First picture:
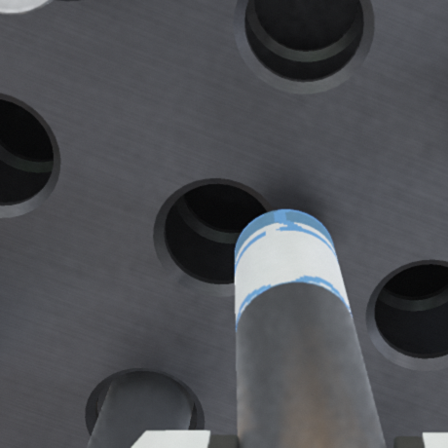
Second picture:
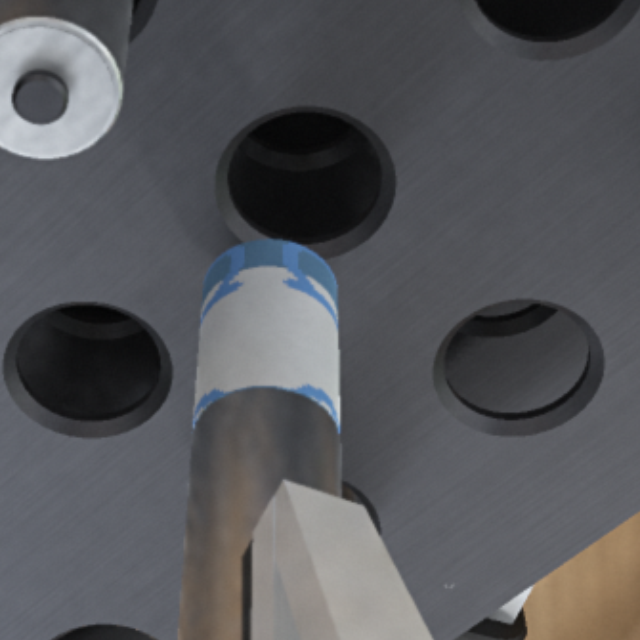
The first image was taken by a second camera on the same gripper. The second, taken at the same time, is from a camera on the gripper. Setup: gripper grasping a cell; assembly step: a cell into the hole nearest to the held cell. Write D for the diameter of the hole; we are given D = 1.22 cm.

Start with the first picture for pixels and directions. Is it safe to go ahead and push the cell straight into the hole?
No. Tilt the cell's tail end 5.2° to the left, pivoting on its leading end. Shift the cell 7.3 mm to the left and 1.4 mm away from the viewer. Then slide it straight in.
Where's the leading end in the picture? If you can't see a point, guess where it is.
(284, 254)
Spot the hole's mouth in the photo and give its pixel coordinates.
(217, 238)
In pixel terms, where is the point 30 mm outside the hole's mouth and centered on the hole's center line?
(178, 393)
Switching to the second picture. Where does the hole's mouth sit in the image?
(305, 186)
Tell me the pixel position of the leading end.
(270, 289)
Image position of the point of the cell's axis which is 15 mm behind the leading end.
(266, 421)
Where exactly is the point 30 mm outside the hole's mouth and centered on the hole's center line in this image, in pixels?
(320, 426)
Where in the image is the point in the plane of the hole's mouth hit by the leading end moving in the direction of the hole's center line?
(269, 260)
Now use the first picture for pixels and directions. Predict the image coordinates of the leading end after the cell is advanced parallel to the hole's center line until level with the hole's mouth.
(285, 238)
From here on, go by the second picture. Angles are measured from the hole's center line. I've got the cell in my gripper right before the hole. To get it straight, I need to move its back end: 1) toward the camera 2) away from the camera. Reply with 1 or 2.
1
